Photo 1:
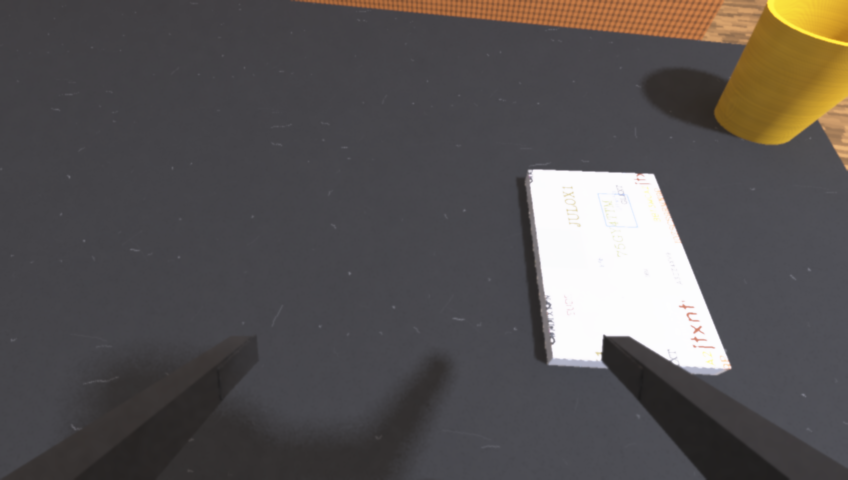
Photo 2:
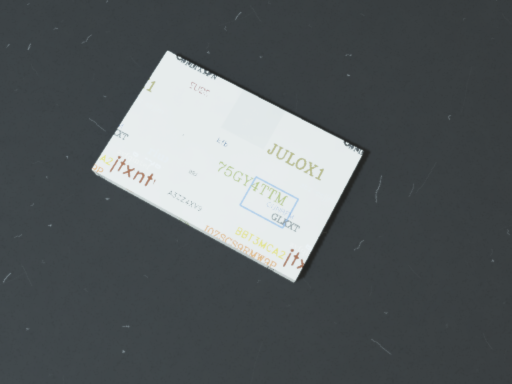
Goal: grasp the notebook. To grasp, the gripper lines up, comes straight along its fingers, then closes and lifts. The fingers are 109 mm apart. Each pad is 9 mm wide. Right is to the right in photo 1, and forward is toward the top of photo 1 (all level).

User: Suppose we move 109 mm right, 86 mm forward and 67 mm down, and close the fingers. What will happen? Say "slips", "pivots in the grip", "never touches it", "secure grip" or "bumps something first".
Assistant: never touches it

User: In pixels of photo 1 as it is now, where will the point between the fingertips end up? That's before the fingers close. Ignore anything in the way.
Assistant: (611, 243)

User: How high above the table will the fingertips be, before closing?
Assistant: 21 mm

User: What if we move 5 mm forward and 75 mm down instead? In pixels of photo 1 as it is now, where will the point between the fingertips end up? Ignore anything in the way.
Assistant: (428, 391)

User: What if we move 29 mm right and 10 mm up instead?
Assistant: (525, 335)
